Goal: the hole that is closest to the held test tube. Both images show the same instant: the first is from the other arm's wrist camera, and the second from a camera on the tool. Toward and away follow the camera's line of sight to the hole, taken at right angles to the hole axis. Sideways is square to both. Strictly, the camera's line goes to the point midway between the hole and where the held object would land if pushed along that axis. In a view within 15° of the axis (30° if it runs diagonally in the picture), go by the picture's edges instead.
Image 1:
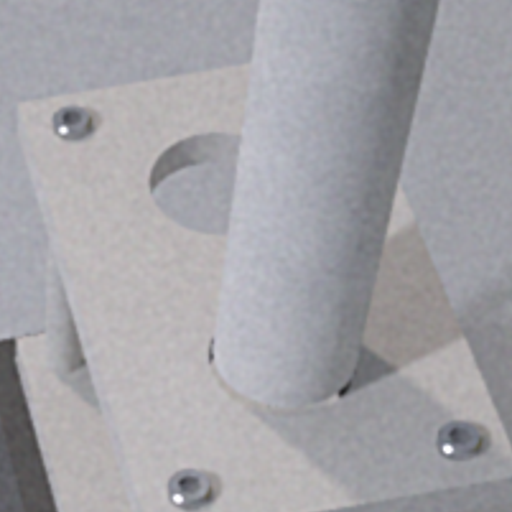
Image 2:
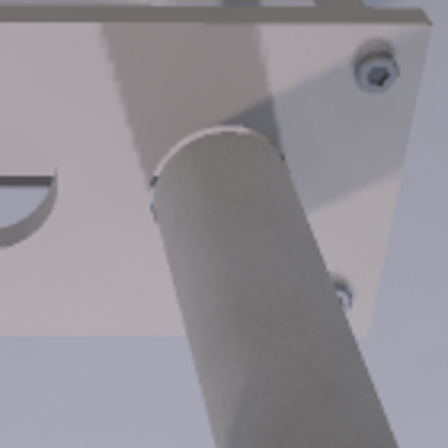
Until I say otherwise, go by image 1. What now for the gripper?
It's lined up and straight, so slide it straight in.
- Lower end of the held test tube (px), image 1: (284, 357)
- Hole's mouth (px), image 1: (282, 358)
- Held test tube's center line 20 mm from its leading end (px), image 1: (307, 230)
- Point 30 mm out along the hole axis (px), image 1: (318, 160)
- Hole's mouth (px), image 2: (219, 190)
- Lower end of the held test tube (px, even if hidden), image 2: (220, 190)
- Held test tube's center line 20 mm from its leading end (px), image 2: (247, 275)
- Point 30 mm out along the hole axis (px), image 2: (264, 323)
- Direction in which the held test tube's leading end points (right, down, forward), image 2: [0.00, -0.61, 0.79]
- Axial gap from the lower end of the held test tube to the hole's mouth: 0.02 cm
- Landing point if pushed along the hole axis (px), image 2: (219, 189)
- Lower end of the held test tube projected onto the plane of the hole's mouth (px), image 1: (283, 358)
